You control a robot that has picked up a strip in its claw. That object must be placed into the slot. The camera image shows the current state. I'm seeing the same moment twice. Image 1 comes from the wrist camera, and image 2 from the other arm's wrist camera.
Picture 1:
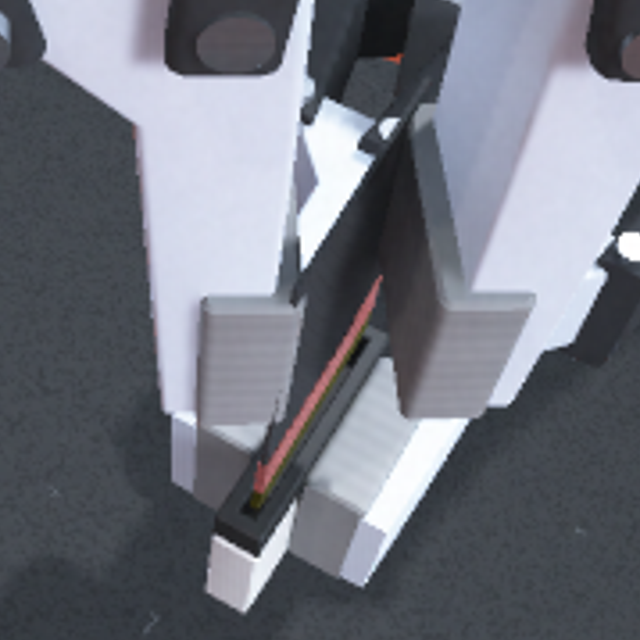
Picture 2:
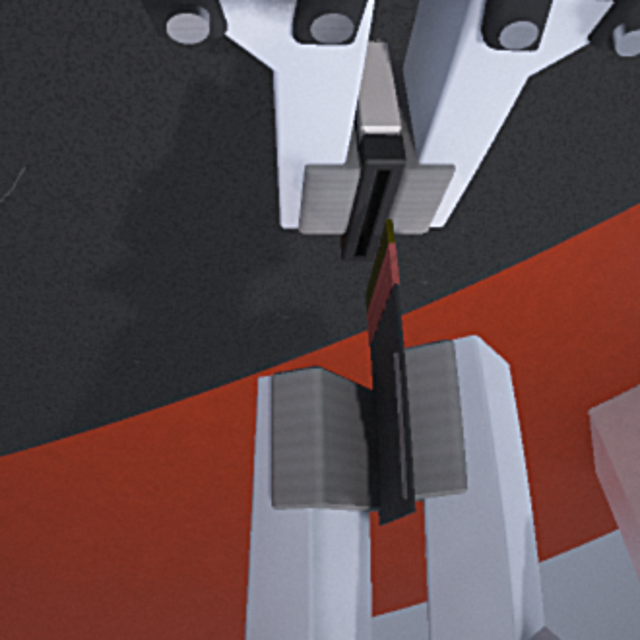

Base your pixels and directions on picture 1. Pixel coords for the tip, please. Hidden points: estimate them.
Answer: x=312, y=412

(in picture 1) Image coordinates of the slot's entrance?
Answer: x=307, y=420

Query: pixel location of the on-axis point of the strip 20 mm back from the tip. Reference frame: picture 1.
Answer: x=336, y=311

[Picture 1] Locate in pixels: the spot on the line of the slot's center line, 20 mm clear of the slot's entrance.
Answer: x=330, y=326

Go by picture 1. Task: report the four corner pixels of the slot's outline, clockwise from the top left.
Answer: x=355, y=331, x=369, y=338, x=254, y=518, x=239, y=509

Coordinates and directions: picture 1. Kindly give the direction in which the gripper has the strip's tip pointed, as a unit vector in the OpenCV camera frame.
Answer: [-0.01, 0.58, 0.82]

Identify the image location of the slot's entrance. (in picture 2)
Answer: x=370, y=219

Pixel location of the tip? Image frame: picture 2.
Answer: x=377, y=260

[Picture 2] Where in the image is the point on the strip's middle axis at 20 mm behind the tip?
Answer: x=387, y=381

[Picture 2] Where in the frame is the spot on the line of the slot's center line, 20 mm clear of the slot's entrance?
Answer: x=380, y=336

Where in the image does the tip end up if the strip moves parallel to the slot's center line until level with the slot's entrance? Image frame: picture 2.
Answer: x=374, y=225

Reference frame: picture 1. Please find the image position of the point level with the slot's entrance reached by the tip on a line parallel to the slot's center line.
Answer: x=305, y=439

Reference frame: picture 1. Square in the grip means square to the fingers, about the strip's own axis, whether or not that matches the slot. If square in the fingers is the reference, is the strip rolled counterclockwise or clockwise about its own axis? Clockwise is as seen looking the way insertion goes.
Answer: clockwise

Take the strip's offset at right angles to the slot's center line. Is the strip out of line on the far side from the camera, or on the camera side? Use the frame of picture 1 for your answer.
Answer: On the camera side, 2.4 mm.

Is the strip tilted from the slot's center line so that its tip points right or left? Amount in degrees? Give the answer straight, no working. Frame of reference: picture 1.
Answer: 0.0 degrees

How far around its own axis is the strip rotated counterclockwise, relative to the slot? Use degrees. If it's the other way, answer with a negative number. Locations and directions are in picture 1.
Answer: 1.7

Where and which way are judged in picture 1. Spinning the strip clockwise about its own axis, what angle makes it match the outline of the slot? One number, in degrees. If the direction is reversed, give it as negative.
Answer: 1.7

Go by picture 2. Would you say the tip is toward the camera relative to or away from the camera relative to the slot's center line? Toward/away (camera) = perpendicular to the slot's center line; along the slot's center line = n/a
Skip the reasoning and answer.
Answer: away

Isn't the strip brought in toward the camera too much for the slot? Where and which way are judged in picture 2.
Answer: No
